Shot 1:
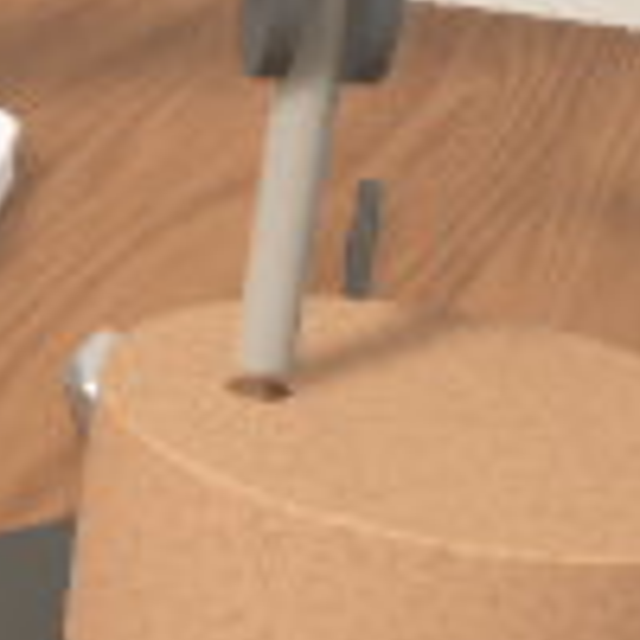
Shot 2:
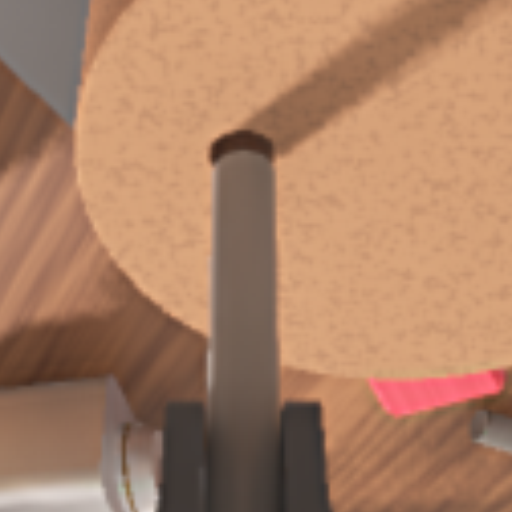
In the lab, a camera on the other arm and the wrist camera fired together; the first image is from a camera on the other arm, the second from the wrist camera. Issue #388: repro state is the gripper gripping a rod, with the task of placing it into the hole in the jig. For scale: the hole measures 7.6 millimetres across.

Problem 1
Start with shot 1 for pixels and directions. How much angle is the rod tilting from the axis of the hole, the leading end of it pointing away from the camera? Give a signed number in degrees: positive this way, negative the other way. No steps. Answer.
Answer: 0
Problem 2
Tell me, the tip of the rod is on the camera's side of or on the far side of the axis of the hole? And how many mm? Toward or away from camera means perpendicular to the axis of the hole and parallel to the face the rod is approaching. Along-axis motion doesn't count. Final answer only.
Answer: 0 mm
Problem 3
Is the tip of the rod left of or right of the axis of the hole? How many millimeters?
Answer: 0 mm
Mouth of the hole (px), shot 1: (258, 389)
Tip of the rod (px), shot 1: (262, 367)
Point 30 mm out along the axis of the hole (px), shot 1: (297, 142)
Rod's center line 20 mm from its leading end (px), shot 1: (288, 203)
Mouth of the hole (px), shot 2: (242, 155)
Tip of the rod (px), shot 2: (244, 171)
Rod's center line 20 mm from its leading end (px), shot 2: (243, 312)
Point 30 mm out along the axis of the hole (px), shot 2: (242, 370)
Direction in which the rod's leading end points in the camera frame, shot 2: [0.00, -0.60, 0.80]
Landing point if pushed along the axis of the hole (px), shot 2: (244, 153)
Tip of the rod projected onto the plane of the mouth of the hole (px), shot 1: (259, 389)
